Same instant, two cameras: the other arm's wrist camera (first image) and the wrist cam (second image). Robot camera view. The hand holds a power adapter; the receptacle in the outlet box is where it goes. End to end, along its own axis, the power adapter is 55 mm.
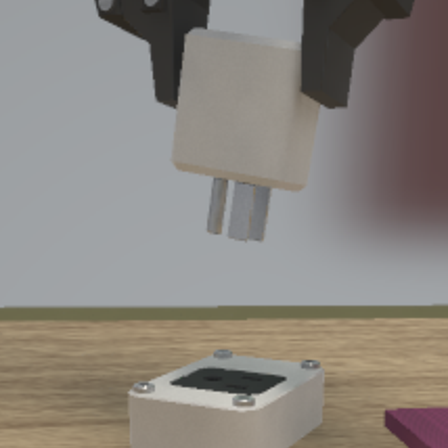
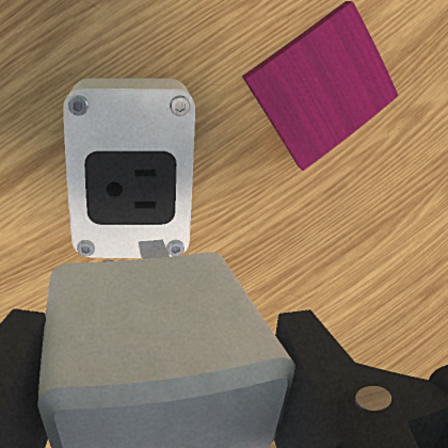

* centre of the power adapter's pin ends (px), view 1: (230, 236)
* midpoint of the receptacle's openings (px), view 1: (229, 380)
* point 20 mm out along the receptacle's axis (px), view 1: (229, 319)
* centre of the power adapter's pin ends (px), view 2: (131, 264)
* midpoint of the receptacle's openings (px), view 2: (130, 189)
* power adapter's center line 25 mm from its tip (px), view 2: (145, 324)
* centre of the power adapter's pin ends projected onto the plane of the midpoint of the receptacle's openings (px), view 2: (131, 189)
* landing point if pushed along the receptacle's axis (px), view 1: (229, 380)
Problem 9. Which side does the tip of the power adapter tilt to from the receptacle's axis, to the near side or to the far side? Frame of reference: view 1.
near side
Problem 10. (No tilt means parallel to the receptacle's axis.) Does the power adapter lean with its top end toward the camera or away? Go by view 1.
away
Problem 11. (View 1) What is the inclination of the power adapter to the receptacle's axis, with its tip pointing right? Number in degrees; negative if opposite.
-8
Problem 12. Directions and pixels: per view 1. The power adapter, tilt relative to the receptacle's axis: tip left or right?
left
